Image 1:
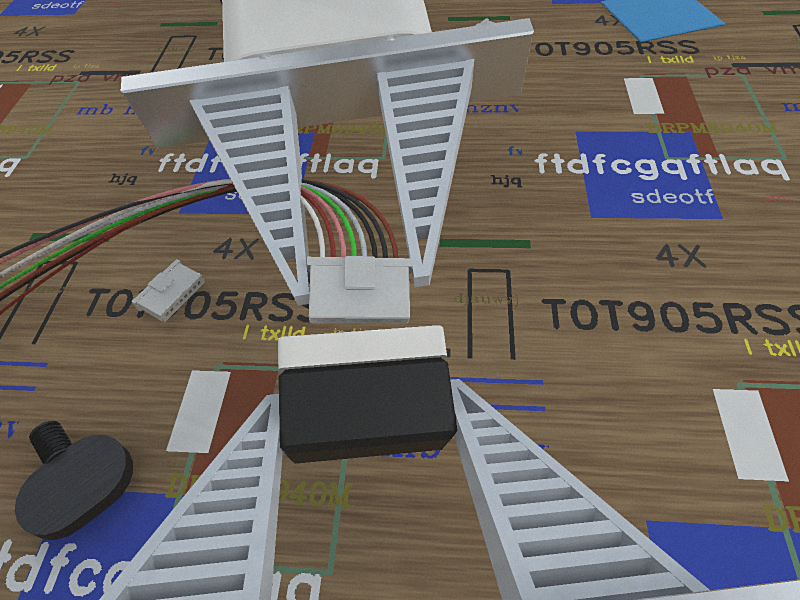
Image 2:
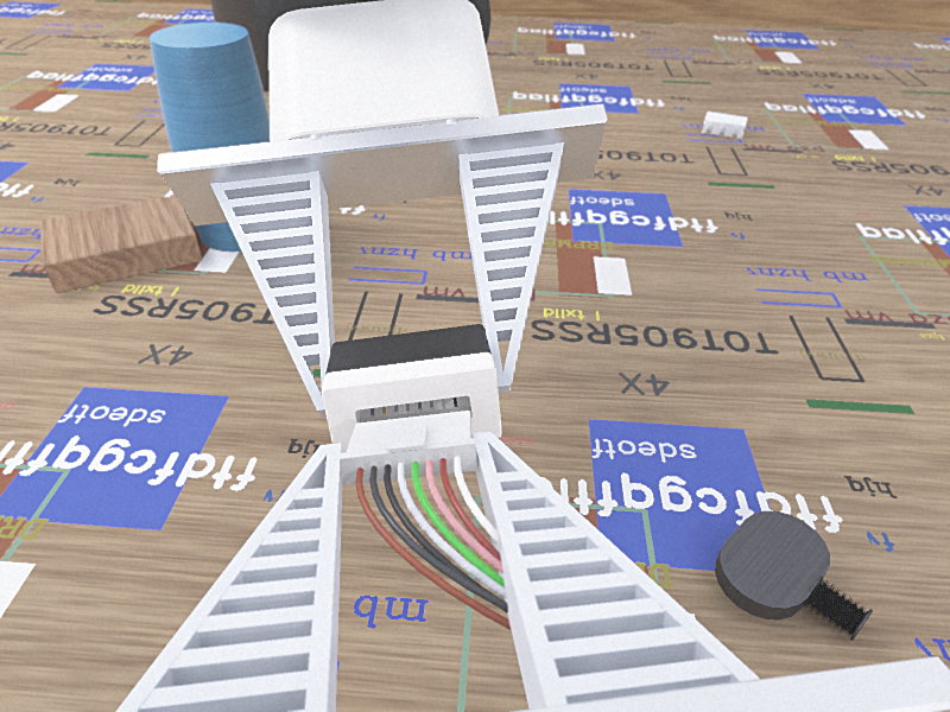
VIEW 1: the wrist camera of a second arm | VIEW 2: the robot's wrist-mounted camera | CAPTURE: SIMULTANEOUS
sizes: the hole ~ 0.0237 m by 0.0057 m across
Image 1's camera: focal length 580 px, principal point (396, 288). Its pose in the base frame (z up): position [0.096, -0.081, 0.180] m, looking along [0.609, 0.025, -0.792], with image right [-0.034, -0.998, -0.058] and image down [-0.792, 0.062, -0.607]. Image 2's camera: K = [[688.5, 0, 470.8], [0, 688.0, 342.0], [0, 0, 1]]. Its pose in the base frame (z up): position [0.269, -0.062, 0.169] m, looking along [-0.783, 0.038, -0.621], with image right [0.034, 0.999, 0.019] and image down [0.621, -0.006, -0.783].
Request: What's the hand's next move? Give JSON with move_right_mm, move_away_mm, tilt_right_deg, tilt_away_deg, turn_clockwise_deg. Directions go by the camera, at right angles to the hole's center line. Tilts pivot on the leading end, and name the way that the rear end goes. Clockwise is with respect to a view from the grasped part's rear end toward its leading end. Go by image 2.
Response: {"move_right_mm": 0.0, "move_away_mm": 0.2, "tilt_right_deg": 5, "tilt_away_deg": 4, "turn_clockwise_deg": 1}
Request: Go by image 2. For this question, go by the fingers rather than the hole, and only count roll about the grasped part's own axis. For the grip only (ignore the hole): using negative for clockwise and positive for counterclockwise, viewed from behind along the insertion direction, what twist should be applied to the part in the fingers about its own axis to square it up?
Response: -6.4°
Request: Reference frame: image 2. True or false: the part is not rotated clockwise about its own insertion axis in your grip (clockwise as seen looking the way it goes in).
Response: True
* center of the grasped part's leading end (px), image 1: (359, 320)
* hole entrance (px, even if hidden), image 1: (361, 343)
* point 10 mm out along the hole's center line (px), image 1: (358, 302)
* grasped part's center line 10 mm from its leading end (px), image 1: (359, 280)
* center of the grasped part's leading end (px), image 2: (414, 427)
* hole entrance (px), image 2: (414, 414)
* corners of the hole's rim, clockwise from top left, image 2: (354, 410), (469, 395), (472, 419), (359, 434)
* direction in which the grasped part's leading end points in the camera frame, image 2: [0.00, -0.34, 0.94]
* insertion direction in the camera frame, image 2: [-0.09, -0.41, 0.91]
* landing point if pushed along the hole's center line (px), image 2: (414, 414)
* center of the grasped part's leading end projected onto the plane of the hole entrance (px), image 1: (361, 343)
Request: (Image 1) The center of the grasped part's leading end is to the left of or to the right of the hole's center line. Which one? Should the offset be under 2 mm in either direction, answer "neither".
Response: neither
